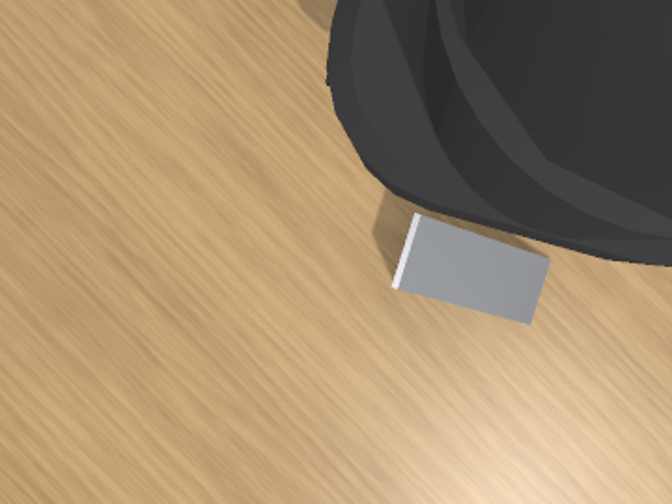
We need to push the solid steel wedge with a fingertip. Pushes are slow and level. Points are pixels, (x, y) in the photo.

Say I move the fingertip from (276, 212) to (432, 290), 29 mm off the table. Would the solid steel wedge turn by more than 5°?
Yes
